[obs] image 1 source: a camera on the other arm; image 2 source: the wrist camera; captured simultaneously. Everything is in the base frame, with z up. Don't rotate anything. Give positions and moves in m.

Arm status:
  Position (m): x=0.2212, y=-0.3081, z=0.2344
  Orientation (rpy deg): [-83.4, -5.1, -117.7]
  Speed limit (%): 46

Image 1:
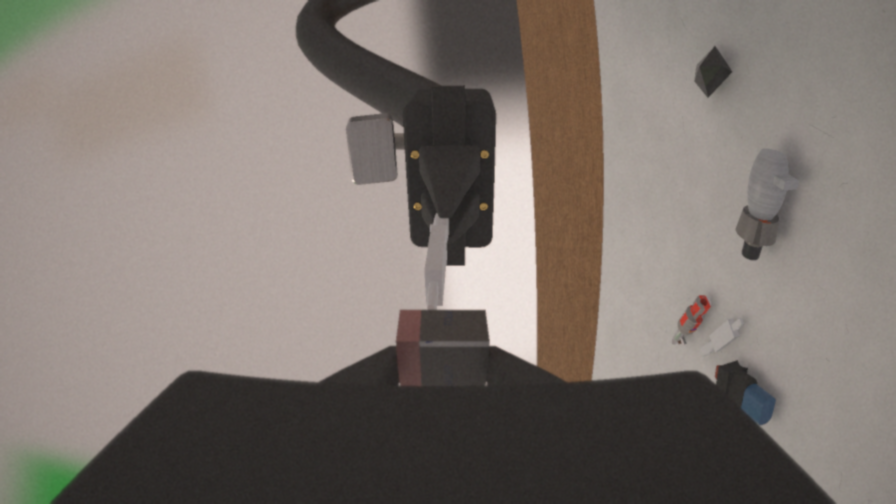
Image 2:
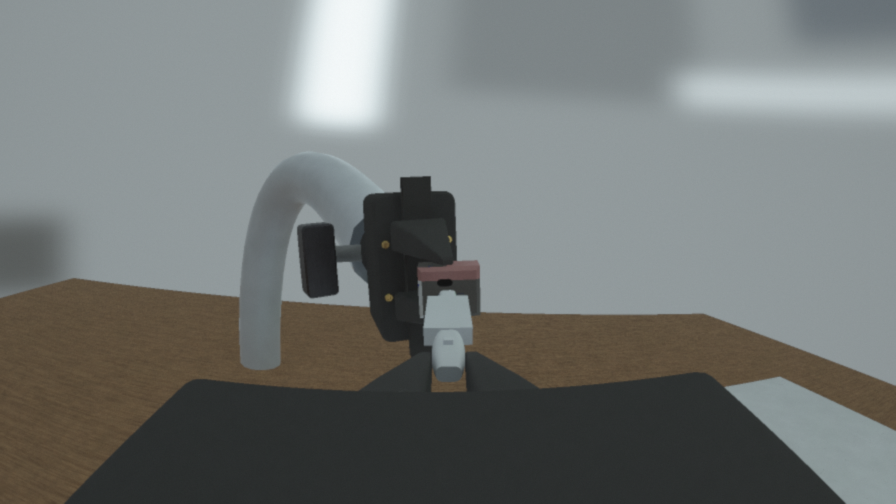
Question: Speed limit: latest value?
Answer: 46%
